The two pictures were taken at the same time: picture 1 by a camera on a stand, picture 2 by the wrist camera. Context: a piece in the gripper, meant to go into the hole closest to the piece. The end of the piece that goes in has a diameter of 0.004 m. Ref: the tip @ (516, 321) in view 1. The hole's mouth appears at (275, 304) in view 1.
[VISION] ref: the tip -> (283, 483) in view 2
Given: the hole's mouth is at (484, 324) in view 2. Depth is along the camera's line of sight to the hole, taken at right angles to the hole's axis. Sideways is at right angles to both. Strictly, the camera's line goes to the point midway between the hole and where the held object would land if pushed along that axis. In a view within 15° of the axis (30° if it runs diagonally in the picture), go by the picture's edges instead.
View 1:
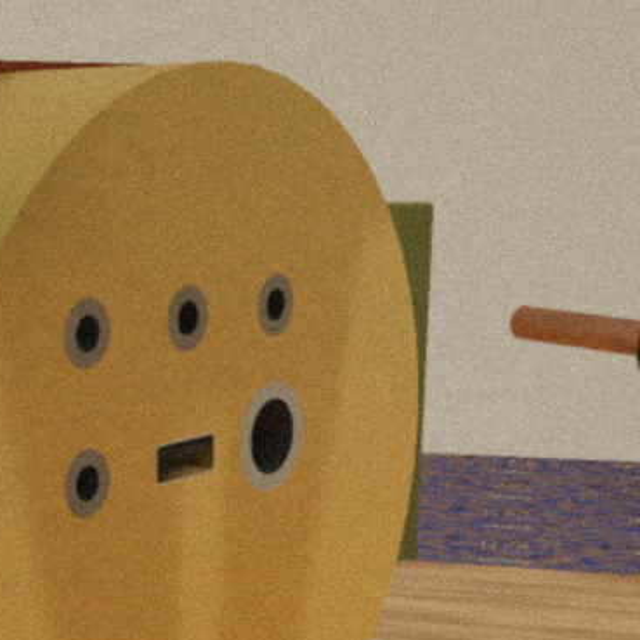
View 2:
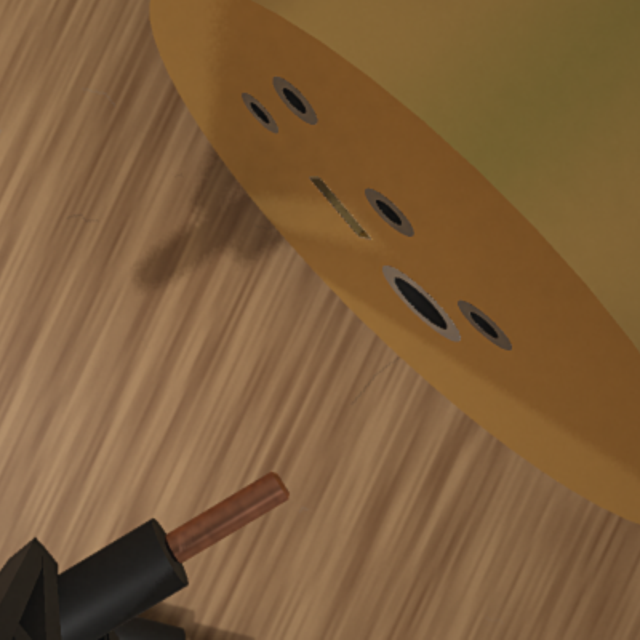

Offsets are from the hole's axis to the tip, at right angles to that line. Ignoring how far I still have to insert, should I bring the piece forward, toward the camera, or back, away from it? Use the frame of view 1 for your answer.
I should bring it back.
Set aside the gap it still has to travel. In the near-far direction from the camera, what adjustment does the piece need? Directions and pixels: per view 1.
Move it farther from the camera.
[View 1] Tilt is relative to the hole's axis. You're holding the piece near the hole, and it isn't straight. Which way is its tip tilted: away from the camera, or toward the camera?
away
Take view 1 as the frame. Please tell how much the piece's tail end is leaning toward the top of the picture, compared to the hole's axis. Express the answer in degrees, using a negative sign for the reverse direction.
-4
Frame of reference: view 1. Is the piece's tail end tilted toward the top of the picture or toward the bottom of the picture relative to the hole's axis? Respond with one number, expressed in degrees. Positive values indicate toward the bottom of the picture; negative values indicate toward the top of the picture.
4
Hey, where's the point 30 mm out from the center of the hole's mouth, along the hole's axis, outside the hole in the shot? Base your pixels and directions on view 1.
(485, 318)
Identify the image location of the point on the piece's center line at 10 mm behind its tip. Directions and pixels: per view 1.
(593, 332)
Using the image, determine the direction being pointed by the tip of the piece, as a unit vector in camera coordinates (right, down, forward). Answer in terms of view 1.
[-0.61, -0.22, 0.76]
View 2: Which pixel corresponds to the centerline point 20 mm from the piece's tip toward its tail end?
(157, 558)
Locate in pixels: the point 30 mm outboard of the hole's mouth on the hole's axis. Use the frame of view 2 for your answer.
(313, 467)
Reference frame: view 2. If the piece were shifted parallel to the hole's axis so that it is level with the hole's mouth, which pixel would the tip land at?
(479, 319)
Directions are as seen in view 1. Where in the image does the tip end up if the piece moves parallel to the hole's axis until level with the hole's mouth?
(271, 304)
